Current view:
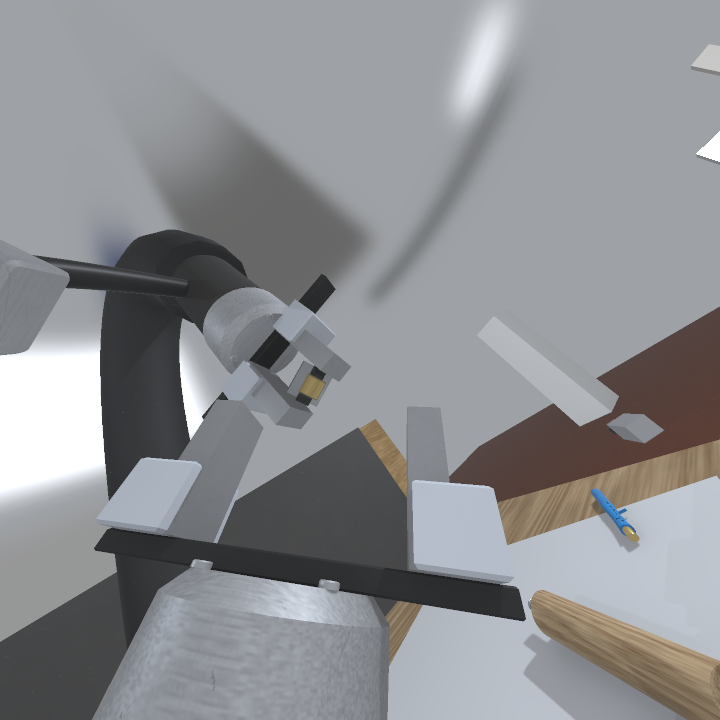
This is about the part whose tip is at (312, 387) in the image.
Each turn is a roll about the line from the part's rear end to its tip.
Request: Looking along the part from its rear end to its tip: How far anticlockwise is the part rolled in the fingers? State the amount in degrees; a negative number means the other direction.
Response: -10
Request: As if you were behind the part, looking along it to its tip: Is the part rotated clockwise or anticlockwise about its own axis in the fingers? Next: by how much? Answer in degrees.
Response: 10° clockwise
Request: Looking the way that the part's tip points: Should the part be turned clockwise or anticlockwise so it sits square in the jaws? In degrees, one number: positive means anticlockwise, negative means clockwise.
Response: 10
